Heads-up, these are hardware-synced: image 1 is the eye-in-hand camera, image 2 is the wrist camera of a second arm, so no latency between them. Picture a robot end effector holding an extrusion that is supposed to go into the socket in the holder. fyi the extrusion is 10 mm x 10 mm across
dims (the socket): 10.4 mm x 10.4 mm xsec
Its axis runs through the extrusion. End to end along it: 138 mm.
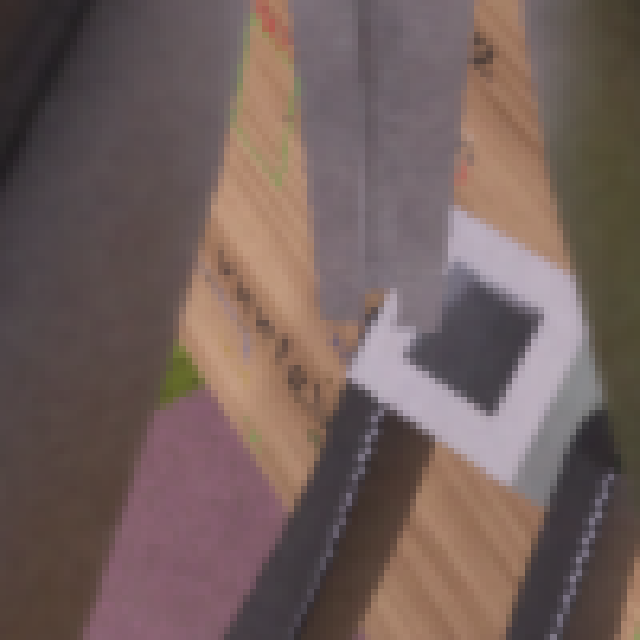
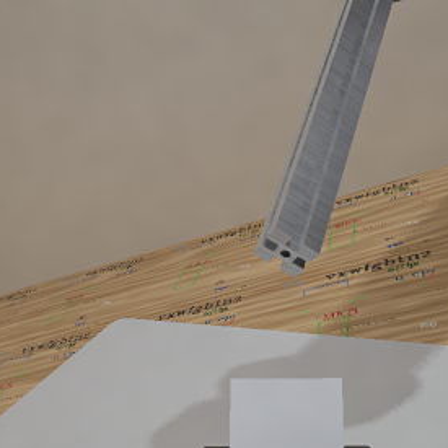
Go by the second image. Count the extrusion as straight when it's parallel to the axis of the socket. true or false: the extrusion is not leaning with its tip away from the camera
true
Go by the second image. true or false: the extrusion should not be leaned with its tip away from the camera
false
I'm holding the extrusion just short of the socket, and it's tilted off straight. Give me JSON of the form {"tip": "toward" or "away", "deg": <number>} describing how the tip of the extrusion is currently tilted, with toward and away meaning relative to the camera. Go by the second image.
{"tip": "toward", "deg": 10}
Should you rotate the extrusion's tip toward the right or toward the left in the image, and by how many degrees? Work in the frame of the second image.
Toward the right, 15°
